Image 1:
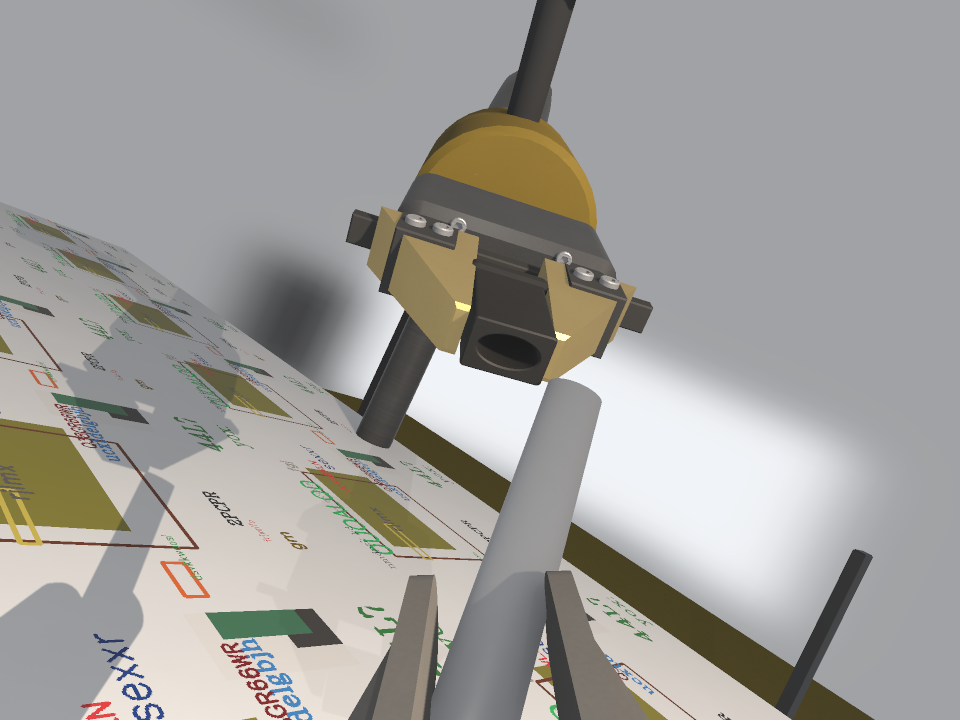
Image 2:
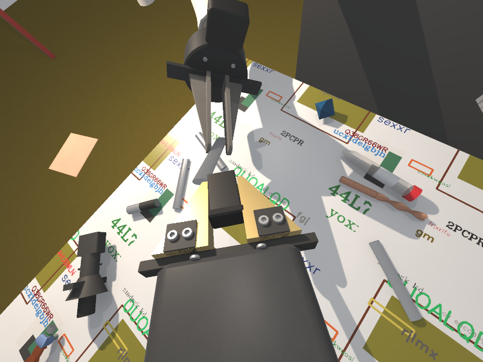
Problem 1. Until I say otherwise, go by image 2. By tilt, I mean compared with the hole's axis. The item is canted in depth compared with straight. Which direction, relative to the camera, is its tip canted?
Toward the camera

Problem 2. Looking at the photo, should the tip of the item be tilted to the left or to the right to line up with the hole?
To the right.

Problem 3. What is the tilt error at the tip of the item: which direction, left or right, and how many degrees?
Left, 16°

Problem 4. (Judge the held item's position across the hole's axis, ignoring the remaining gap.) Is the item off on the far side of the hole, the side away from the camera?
Yes

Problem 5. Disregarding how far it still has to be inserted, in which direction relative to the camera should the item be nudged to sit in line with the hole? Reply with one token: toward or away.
toward

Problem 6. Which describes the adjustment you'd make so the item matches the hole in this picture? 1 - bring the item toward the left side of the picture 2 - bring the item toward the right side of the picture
2

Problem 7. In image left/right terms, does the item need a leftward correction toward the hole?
No
